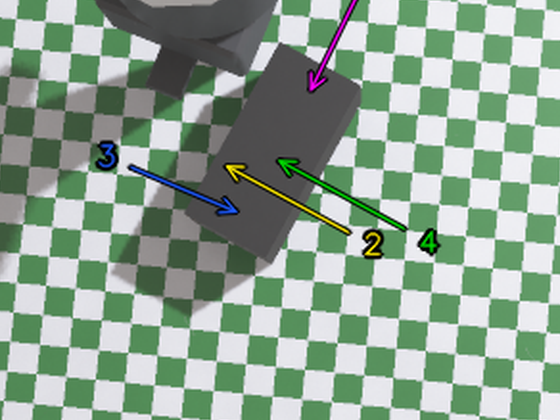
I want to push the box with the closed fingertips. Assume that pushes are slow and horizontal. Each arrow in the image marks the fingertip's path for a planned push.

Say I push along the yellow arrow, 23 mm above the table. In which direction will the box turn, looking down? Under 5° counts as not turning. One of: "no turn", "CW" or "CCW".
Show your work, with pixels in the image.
The push goes from (348, 232) to (227, 166).
In the image, it goes mostly left.
The center of mass is at (275, 156).
The push's line passes below the center of mass.
Pushing left, below the center of mass, turns it clockwise.
Answer: CW
